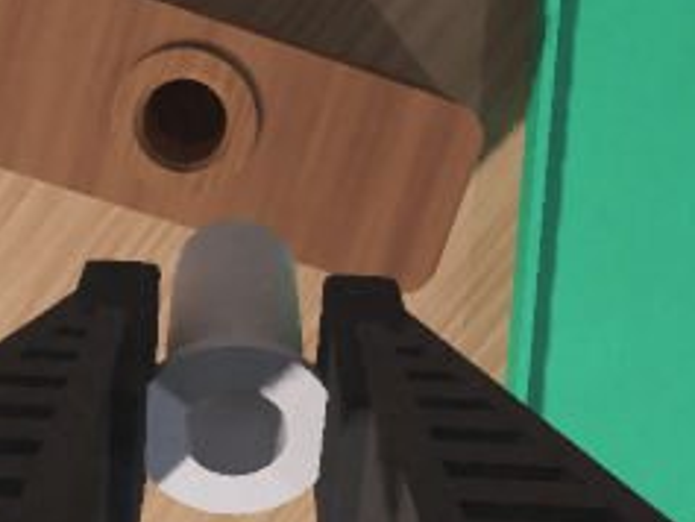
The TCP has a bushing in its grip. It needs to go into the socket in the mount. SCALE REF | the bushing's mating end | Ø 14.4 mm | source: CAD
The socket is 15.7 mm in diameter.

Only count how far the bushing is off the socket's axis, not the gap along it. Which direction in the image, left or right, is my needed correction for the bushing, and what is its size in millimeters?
Left, 9.4 mm
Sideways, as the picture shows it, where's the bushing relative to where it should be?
Too far right
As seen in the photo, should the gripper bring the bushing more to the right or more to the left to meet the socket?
It should bring it more to the left.
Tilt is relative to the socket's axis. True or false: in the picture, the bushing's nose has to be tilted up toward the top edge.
False
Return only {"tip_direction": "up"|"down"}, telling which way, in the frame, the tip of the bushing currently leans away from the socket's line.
{"tip_direction": "up"}
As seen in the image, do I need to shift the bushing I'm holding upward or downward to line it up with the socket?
upward
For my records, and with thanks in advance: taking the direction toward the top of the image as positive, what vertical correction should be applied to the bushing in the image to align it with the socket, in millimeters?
+7.2 mm
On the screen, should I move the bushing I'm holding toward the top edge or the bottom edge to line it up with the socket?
top
